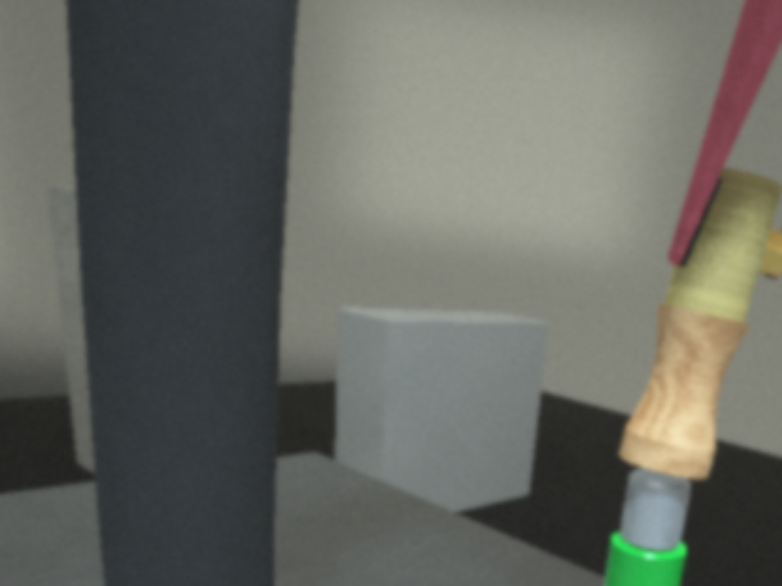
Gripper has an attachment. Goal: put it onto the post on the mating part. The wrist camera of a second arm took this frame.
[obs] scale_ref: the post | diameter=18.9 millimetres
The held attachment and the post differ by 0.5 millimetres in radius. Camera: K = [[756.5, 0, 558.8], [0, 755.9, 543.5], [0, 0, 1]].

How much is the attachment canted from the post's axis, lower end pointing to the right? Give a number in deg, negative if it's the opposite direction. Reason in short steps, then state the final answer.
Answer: Lower end at (663, 465)
50 mm back along its center line: (708, 296)
If it were straight, that would be at (694, 293)
The difference has a component of 14.7 px to the right
At about 3.58 px/mm, that's 14.7 / 3.58 = 4.1 mm
Its upper end leans asin(4.1 / 50) = 5° that way, so its lower end points to the left
Answer: -5
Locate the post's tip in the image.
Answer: (661, 475)
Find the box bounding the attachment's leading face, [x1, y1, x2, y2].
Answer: [619, 452, 707, 479]
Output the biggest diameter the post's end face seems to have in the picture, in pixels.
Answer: 53 px
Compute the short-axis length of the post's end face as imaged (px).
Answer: 14 px
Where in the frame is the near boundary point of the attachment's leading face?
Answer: (662, 473)
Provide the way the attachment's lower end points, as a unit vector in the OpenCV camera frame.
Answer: [-0.22, 0.93, 0.29]
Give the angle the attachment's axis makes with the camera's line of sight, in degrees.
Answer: 81°
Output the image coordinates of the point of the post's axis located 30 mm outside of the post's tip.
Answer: (678, 377)
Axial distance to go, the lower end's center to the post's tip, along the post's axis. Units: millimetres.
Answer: 3.3 mm
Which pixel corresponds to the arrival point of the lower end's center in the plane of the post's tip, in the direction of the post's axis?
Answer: (661, 475)
